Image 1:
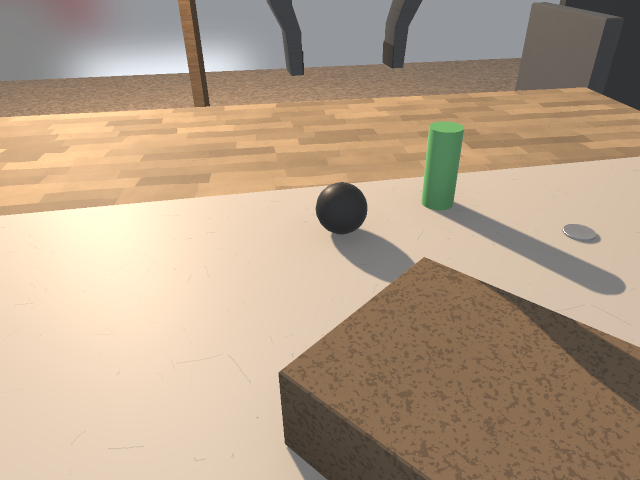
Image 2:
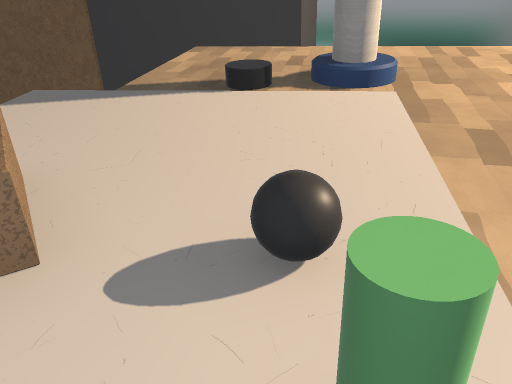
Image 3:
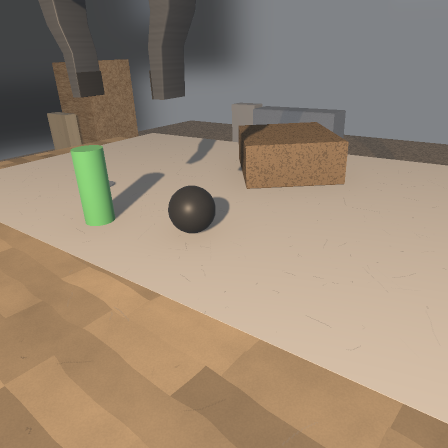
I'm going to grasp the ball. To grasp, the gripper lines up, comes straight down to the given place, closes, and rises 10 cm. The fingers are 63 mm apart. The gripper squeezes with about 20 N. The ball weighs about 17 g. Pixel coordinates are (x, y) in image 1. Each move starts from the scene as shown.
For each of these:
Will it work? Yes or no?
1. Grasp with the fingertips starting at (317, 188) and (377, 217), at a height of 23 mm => Yes
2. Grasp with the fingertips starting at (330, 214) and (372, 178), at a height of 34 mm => No
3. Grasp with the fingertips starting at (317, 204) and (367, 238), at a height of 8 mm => Yes
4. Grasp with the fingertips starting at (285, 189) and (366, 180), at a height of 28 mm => No
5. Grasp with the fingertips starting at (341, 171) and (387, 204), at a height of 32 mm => No
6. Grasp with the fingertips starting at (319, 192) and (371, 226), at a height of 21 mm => Yes
